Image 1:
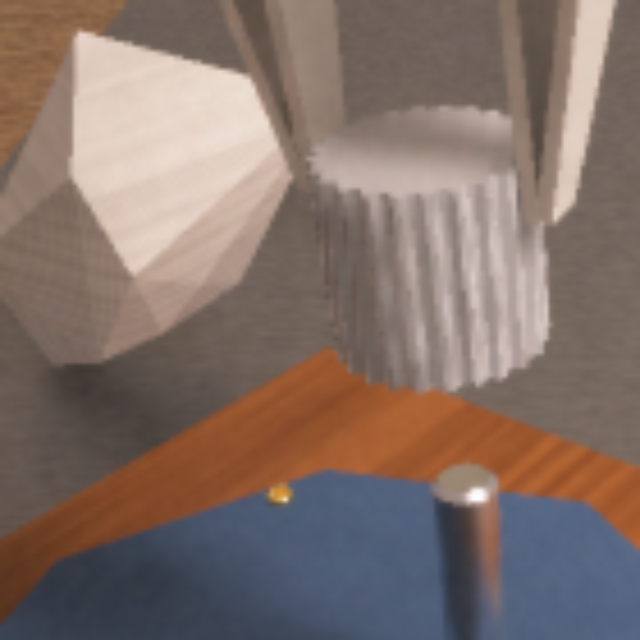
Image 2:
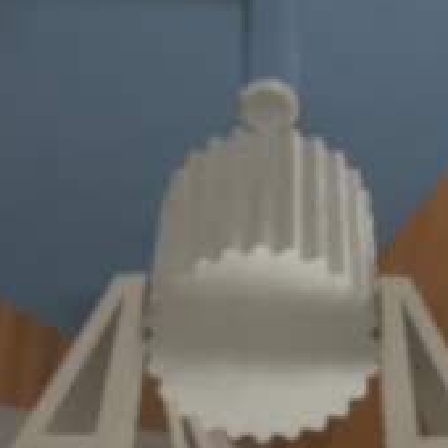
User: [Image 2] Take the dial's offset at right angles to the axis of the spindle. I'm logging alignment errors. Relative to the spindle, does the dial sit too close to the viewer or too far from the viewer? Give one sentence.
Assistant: It sits too far from the viewer.
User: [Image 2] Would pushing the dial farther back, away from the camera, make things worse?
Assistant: Yes
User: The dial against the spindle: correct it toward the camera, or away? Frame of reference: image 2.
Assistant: toward the camera
